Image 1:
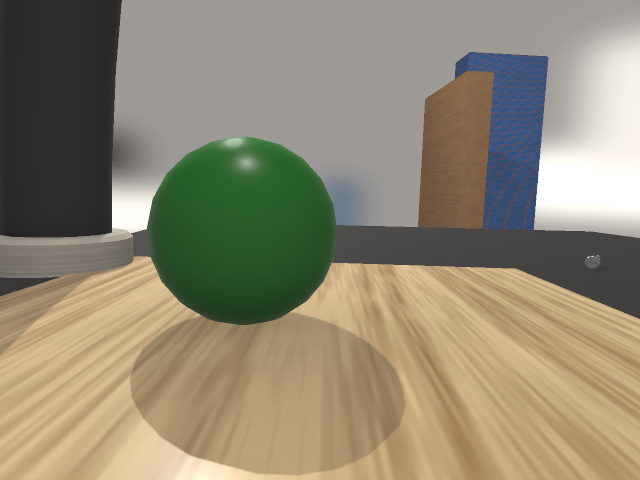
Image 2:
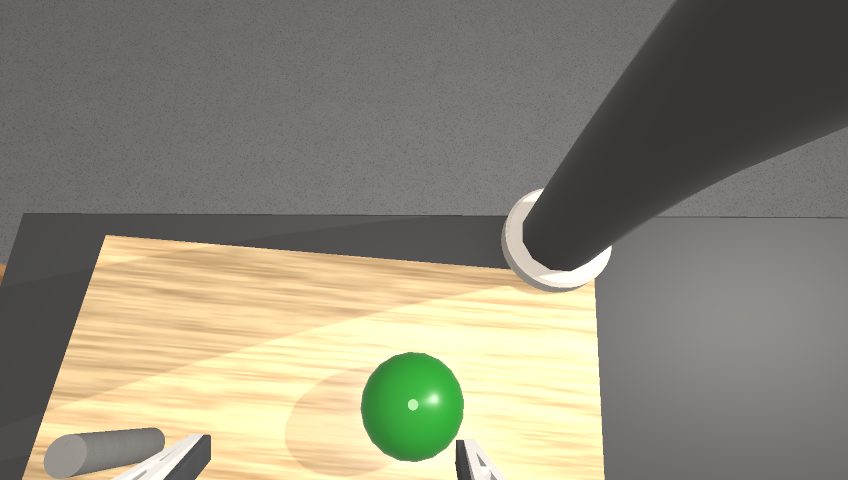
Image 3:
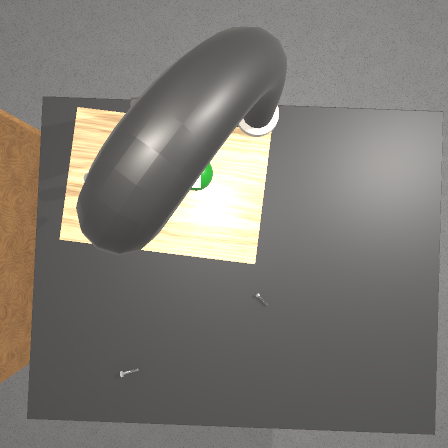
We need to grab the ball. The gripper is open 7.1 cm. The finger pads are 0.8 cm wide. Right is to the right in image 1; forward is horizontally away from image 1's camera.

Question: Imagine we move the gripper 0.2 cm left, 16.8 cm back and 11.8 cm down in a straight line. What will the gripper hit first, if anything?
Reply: Nothing
